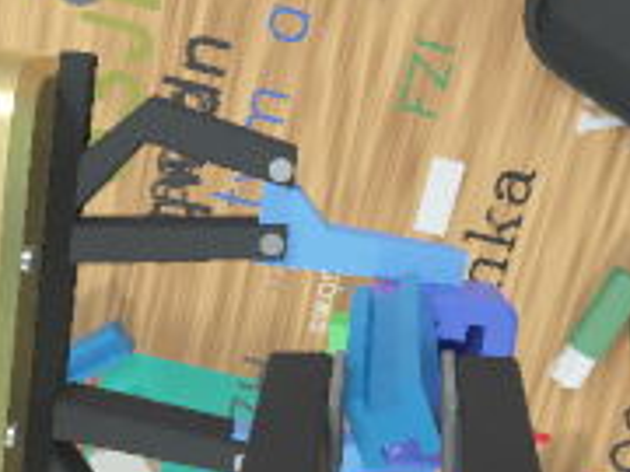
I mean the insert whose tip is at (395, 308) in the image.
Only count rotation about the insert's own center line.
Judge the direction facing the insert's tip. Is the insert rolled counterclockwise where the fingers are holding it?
No
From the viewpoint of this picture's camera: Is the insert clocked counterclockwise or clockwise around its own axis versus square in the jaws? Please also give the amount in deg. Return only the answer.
Counterclockwise, 19 degrees
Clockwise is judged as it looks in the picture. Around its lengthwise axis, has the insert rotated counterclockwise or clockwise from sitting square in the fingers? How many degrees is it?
Counterclockwise, 19 degrees
